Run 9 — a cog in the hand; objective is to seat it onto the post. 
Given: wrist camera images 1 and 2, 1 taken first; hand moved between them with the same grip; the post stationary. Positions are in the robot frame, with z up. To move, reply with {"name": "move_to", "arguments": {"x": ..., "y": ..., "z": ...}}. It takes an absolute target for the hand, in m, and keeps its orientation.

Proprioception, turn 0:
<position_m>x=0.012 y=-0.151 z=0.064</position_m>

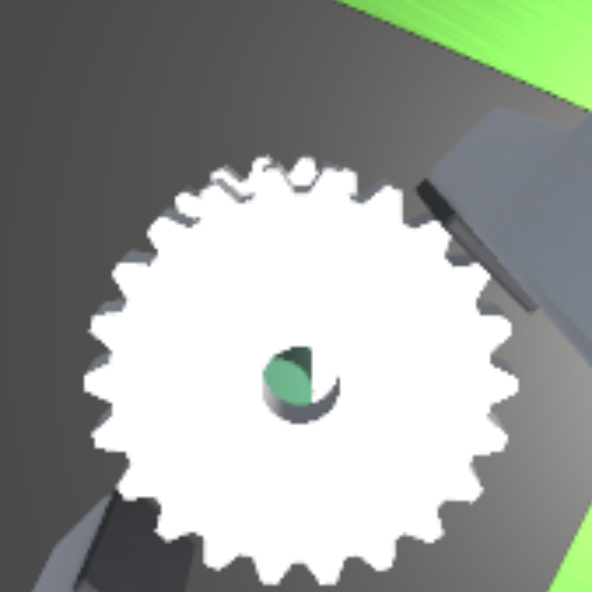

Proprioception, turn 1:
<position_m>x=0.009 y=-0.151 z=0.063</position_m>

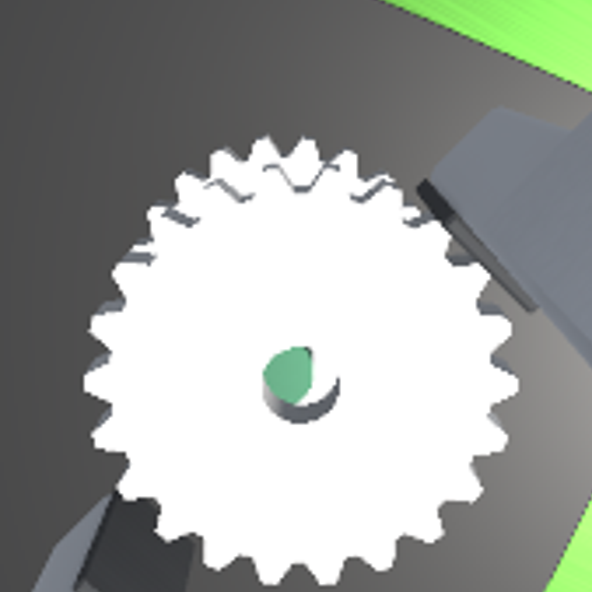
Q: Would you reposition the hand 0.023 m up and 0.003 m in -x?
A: {"name": "move_to", "arguments": {"x": 0.006, "y": -0.151, "z": 0.086}}
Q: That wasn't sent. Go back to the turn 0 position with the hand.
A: {"name": "move_to", "arguments": {"x": 0.012, "y": -0.151, "z": 0.064}}
